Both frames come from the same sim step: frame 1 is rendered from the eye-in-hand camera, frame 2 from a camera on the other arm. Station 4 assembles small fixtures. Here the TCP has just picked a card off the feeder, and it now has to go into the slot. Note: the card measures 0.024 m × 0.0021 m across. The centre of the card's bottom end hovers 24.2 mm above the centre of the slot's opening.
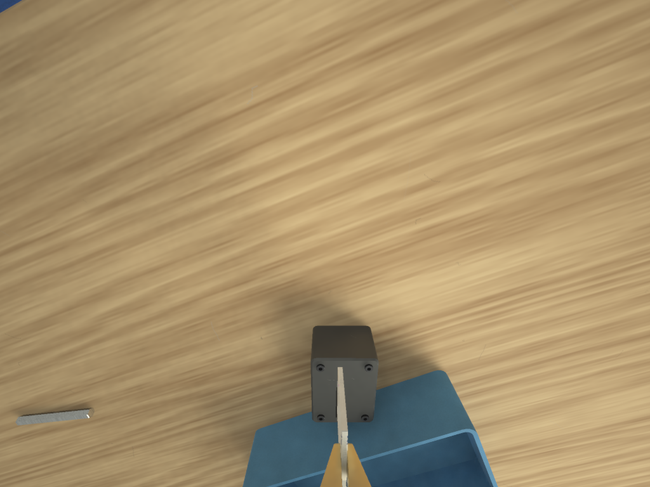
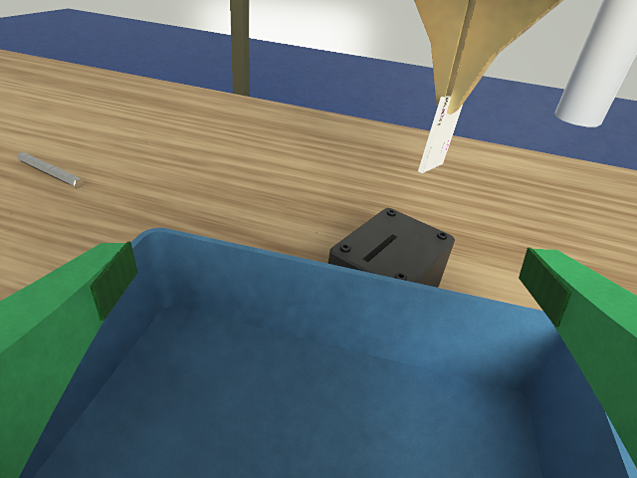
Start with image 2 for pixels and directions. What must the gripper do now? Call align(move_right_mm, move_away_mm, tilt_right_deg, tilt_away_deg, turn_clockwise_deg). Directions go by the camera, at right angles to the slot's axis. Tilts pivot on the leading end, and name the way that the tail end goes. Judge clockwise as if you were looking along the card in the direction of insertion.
align(-12.6, -36.1, -3, -8, 0)
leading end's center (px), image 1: (339, 389)
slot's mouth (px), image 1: (338, 402)
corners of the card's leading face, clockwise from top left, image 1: (337, 366), (342, 366), (341, 412), (337, 411)
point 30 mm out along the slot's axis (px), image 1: (341, 458)
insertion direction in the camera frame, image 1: [0.00, -0.36, 0.93]
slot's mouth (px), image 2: (380, 247)
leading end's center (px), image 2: (430, 167)
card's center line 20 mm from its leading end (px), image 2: (444, 124)
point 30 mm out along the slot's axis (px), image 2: (394, 185)
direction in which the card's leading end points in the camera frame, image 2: [-0.17, 0.86, 0.49]
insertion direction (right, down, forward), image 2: [-0.09, 0.80, 0.59]
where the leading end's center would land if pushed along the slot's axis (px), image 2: (418, 212)
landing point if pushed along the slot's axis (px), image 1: (337, 351)
